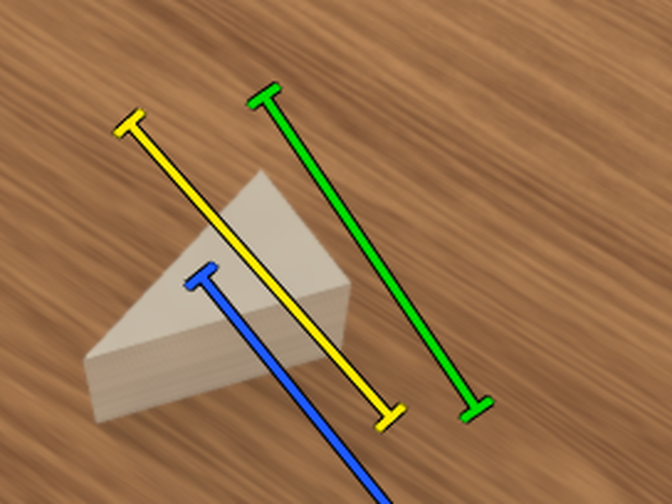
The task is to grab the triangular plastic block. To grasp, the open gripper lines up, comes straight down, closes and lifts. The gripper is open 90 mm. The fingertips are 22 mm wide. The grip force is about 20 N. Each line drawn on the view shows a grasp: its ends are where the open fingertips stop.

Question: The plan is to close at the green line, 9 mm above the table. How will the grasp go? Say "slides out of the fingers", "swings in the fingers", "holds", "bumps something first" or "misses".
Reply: misses
